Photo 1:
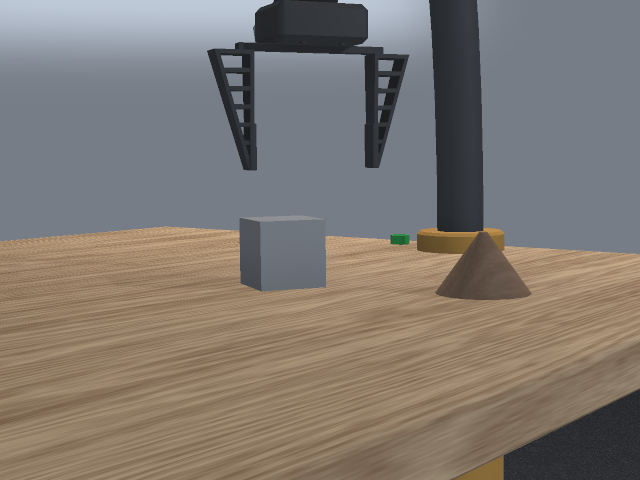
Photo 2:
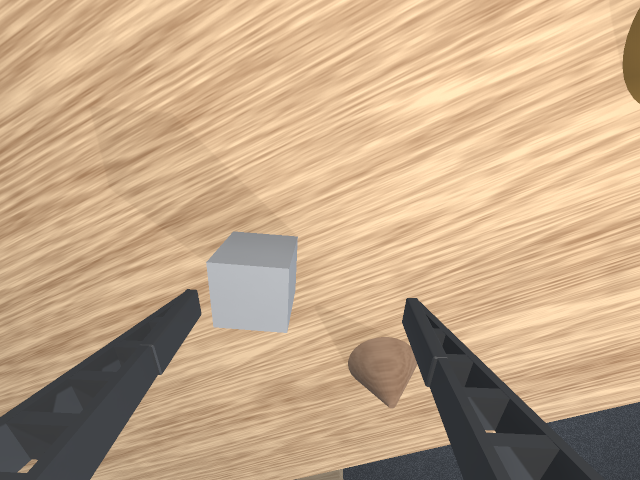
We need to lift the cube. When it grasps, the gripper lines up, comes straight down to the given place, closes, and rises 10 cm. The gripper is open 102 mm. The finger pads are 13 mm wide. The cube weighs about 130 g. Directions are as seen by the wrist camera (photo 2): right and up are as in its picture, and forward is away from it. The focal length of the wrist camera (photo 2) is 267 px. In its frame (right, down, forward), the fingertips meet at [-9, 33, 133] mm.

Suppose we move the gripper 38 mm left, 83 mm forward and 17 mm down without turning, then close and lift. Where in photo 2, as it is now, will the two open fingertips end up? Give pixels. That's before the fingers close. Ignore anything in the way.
[199, 298] and [324, 303]

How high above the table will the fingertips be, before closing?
22 mm

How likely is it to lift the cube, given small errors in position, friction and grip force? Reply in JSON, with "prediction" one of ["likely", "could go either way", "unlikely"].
{"prediction": "likely"}
